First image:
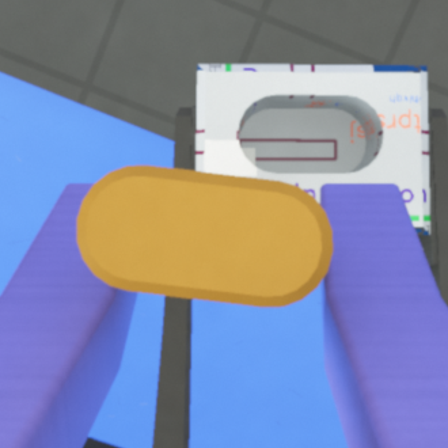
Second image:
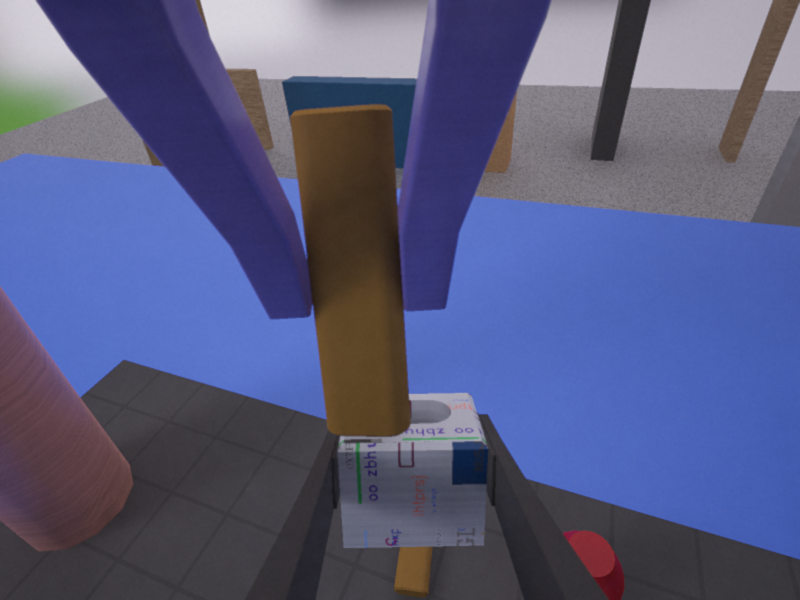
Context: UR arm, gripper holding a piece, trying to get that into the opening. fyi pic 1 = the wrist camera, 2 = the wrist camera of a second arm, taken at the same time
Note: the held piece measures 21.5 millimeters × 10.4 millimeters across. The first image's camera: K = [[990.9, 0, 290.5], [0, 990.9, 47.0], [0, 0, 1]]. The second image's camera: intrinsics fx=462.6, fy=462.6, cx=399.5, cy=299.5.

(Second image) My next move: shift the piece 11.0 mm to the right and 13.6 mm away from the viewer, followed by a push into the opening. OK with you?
Not yet. Tilt the piece's rear end 2° to the right, pivoting on its leading end. Turn it 7° anticlockwise, as seen from its rear end. Then make that move, and push it straight in.
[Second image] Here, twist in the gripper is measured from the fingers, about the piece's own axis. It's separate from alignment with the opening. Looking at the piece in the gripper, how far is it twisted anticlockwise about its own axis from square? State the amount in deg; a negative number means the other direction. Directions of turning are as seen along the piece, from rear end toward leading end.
-7
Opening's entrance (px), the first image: [310, 133]
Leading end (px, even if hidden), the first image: [245, 220]
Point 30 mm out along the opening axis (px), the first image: [325, 118]
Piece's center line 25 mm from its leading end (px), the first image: [236, 223]
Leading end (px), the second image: [369, 427]
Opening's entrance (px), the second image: [409, 411]
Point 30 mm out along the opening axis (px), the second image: [408, 312]
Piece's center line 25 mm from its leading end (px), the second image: [361, 336]
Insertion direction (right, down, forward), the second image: [0.02, 0.95, 0.30]
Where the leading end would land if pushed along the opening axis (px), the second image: [369, 440]
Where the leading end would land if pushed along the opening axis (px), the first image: [245, 219]
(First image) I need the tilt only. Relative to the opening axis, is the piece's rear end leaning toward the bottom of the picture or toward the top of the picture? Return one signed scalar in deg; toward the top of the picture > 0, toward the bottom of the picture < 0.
0
